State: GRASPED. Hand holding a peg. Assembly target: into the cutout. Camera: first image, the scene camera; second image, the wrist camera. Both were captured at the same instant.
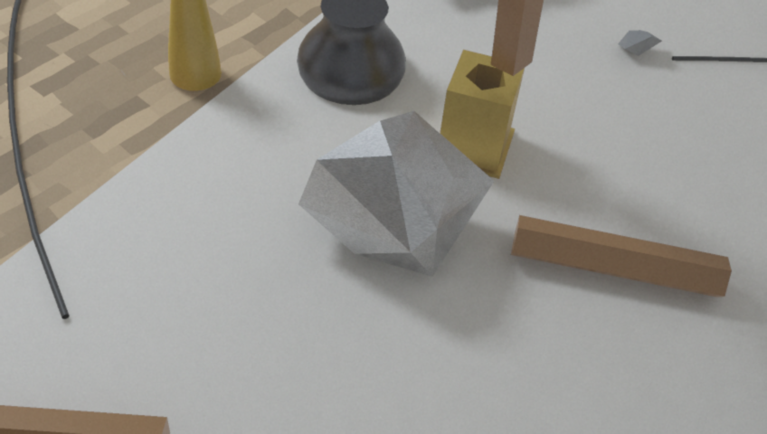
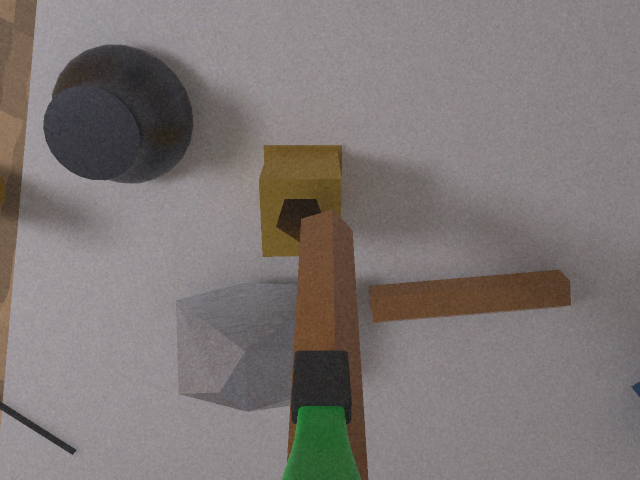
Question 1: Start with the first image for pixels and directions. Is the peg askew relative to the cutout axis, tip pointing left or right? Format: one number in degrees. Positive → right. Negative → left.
2

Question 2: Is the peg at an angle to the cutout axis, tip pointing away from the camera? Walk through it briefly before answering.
If it were straight, the peg would be seen about 52° from end-on
It's seen about 36° from end-on
Its back end leans 52 - 36 = 16° towards the camera, so its tip points away from the camera
Answer: yes

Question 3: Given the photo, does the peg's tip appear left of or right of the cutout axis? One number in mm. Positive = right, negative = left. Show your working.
Tip at (510, 58), cutout at (486, 77)
Gap along the axis ≈ 13.1 mm
Pushed straight in, it lands at (505, 80)
Its miss has a component of 19.3 px right
Scale that way ≈ 2.23 px/mm
Offset = 19.3 / 2.23 = 8.7 mm
Answer: 8.7

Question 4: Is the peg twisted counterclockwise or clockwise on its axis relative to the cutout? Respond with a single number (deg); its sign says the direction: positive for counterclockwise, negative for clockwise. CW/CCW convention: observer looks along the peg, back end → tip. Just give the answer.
21
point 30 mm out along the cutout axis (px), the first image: (497, 23)
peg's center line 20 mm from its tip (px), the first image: (514, 30)
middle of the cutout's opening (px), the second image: (300, 219)
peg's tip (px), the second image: (324, 231)
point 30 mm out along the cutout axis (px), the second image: (298, 253)
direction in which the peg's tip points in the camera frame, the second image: [0.01, -0.64, 0.77]
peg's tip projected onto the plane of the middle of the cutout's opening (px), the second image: (324, 217)

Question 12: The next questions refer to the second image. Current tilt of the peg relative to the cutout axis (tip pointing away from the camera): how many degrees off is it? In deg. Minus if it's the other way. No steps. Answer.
-16

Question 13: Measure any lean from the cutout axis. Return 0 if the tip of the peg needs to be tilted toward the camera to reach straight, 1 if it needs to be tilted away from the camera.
1
